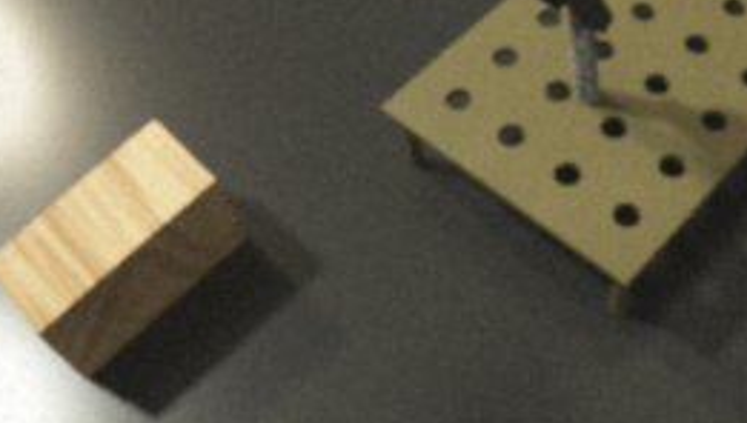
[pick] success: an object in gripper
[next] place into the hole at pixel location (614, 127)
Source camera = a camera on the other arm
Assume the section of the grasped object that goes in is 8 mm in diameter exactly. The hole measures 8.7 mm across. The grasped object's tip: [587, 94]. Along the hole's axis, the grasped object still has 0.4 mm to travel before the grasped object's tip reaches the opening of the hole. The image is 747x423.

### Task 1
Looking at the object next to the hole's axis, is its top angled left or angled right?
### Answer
left

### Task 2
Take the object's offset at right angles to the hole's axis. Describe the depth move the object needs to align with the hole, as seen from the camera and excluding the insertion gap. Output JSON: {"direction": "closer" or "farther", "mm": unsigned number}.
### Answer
{"direction": "closer", "mm": 12}

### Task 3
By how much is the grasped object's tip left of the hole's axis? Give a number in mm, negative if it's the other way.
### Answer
9

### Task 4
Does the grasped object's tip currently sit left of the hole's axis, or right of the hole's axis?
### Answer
left

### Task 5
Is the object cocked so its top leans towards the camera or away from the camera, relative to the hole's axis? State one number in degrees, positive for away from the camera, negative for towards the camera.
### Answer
2.1

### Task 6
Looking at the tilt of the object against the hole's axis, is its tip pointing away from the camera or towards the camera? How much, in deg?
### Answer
2.1° towards
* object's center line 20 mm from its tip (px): [584, 51]
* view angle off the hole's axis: 36.3°
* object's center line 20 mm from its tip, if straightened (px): [587, 53]
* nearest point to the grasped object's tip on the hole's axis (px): [614, 126]
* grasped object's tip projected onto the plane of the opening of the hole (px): [587, 95]
